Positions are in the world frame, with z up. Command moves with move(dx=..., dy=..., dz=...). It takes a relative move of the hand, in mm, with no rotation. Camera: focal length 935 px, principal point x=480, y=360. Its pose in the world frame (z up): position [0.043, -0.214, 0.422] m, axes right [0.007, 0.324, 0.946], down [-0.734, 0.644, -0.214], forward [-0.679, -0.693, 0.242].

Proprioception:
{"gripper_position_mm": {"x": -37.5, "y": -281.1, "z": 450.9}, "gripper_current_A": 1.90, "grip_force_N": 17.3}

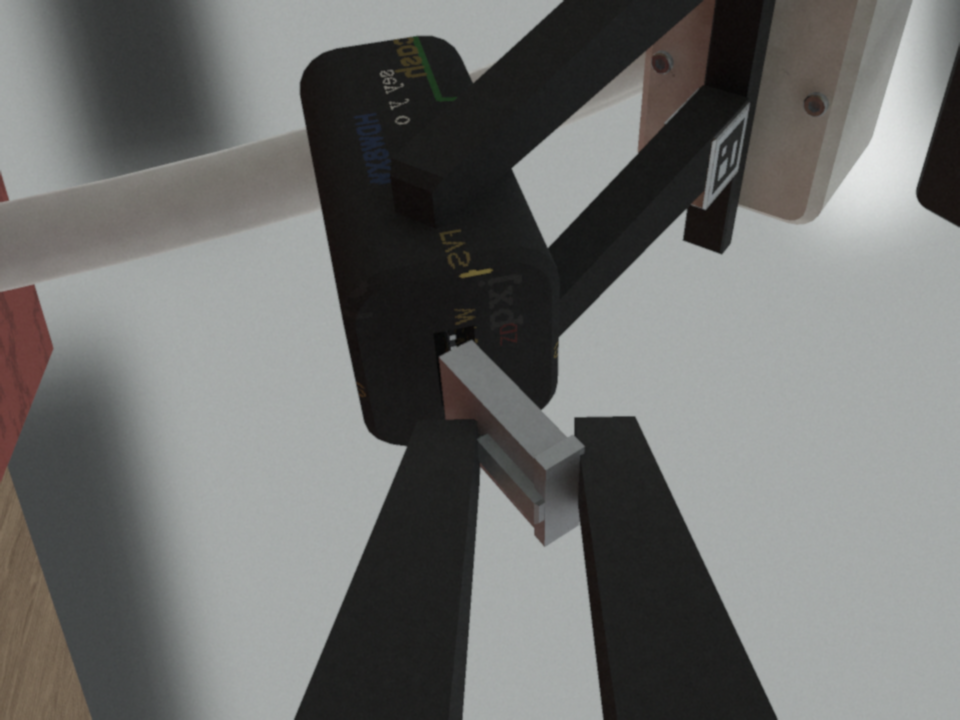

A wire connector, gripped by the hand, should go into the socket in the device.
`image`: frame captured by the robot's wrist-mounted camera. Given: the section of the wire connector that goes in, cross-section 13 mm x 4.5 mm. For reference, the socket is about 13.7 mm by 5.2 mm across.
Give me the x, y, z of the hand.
{"x": -37.5, "y": -281.1, "z": 450.9}
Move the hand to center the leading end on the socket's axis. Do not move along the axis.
move(dx=-4.8, dy=0.0, dz=1.6)
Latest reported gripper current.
1.90 A
